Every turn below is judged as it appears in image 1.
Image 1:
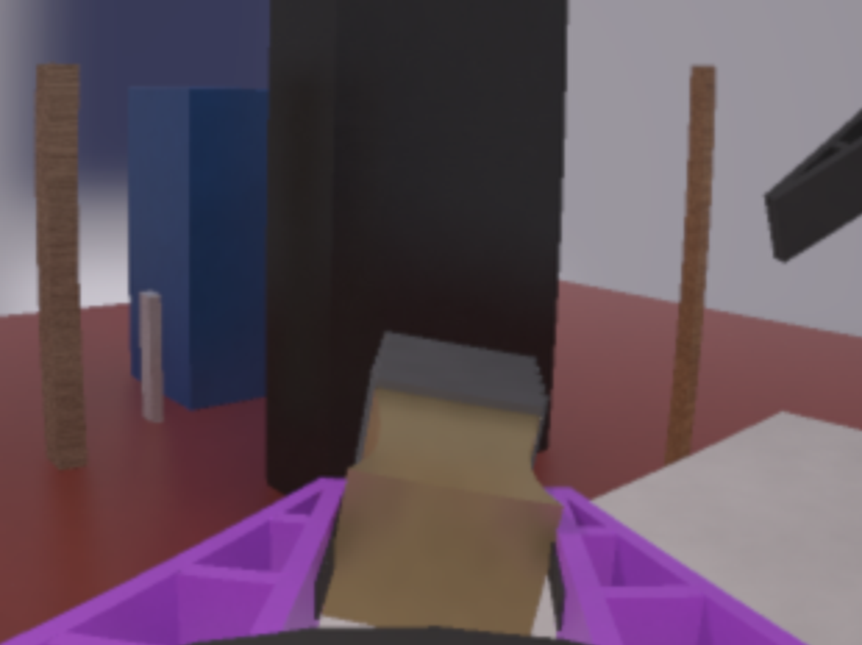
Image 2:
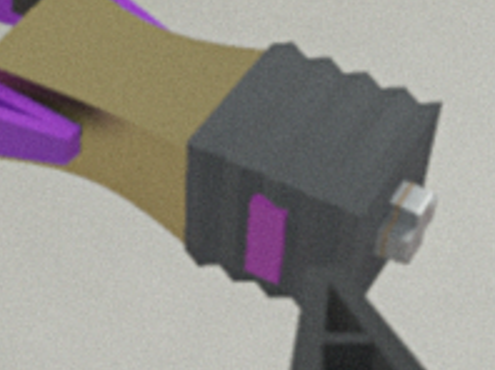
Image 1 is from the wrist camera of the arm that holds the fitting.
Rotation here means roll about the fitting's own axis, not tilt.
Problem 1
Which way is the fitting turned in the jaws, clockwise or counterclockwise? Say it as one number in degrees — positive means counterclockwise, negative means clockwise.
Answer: -8
